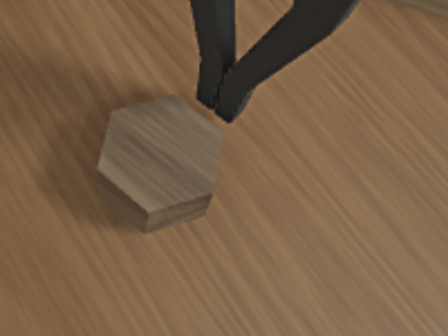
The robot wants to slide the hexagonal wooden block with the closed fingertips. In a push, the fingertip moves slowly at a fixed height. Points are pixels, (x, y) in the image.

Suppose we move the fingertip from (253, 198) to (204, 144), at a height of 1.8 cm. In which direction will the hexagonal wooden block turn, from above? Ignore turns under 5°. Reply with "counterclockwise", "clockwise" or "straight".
counterclockwise
